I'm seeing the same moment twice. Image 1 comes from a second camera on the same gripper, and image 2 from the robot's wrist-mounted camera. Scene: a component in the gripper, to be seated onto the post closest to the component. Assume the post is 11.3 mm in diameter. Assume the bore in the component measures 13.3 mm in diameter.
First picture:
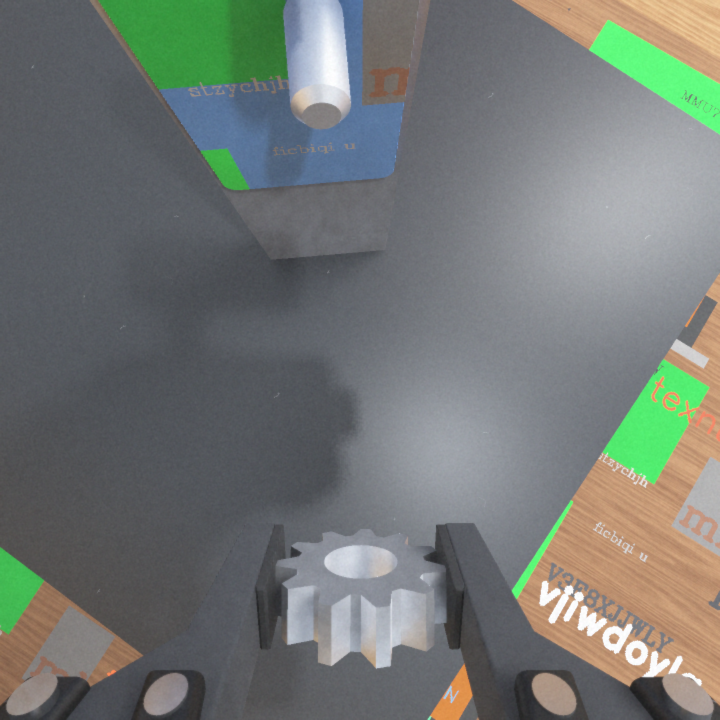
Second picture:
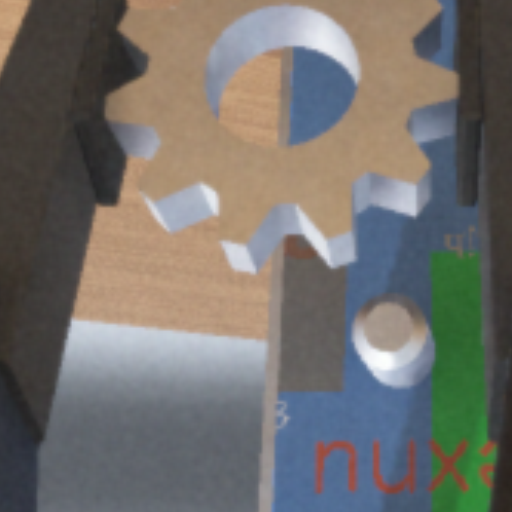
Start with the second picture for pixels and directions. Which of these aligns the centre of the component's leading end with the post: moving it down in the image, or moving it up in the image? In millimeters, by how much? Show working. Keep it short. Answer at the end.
Leading end at [290, 111], post at [388, 327]
Gap along the axis ≈ 82.3 mm
Pushed straight on, it lands at [386, 305]
Its miss has a component of 22.7 px up in the image
Scale that way ≈ 6.73 px/mm
Offset = 22.7 / 6.73 = 3.4 mm
Answer: 3.4 mm down
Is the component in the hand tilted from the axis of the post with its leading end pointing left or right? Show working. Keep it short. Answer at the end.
Leading end at [290, 111]
10 mm back along its center line: [280, 66]
If it were straight, that would be at [269, 69]
The difference has a component of 10.1 px right
At about 11.68 px/mm, that's 10.1 / 11.68 = 0.9 mm
Its rear end leans asin(0.9 / 10) = 5° that way, so its leading end points left
Answer: Left
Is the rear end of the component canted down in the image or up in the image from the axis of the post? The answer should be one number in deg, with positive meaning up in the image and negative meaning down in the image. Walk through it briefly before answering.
Leading end at [290, 111]
10 mm back along its center line: [280, 66]
If it were straight, that would be at [269, 69]
The difference has a component of 2.8 px up in the image
At about 10.93 px/mm, that's 2.8 / 10.93 = 0.3 mm
Its rear end leans asin(0.3 / 10) = 2° that way, so its leading end points down in the image
Answer: 2
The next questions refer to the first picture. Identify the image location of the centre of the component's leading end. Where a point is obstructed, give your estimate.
[360, 560]
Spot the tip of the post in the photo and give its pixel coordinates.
[321, 116]
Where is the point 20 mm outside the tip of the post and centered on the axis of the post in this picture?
[330, 220]
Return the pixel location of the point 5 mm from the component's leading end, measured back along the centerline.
[360, 588]
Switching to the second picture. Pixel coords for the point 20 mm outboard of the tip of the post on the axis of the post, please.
[372, 298]
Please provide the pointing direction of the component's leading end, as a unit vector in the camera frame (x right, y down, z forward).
[0.00, 0.46, 0.89]
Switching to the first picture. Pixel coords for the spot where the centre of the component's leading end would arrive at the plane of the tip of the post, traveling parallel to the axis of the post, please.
[324, 128]
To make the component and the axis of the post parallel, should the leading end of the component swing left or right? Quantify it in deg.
5° left
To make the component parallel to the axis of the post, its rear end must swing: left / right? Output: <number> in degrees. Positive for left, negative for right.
-5
